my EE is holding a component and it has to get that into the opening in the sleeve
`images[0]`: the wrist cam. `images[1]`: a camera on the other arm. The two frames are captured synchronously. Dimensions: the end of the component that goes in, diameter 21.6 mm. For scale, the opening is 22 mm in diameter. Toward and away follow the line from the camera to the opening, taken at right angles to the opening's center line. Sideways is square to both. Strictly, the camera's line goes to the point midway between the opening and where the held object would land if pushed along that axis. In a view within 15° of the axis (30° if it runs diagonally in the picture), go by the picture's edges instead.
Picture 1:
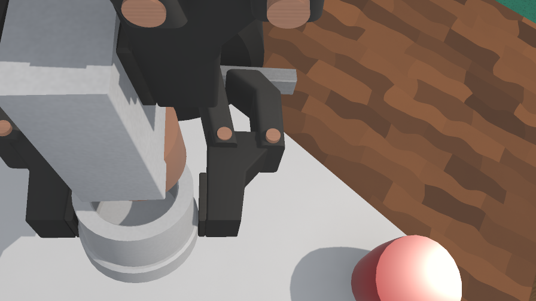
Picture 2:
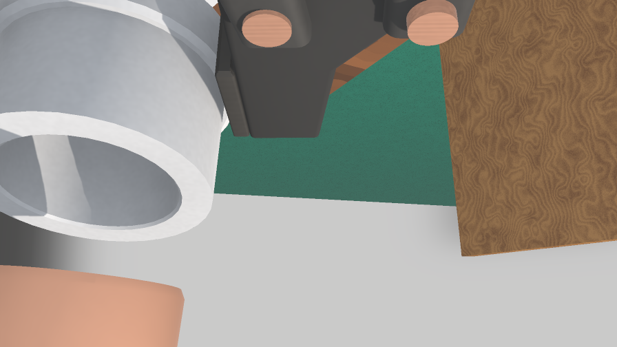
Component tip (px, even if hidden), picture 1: (141, 159)
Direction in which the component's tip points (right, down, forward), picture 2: [0.09, -0.95, 0.30]
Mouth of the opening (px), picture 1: (134, 187)
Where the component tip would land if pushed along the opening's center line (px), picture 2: (110, 187)
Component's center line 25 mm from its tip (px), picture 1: (115, 111)
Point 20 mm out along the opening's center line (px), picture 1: (125, 139)
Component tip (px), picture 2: (87, 279)
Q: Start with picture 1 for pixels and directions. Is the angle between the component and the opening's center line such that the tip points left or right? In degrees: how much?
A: Right, 8 degrees
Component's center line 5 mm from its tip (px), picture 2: (77, 326)
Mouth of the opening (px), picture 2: (88, 189)
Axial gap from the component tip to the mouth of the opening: 11.9 mm
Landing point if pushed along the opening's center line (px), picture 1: (145, 186)
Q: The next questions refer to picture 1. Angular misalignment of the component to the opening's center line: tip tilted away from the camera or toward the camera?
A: Away
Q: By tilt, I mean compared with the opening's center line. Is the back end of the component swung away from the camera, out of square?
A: No
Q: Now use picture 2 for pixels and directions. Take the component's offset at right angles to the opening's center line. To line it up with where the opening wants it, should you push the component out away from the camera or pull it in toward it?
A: Push out
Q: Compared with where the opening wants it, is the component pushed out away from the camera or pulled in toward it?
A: Pulled in
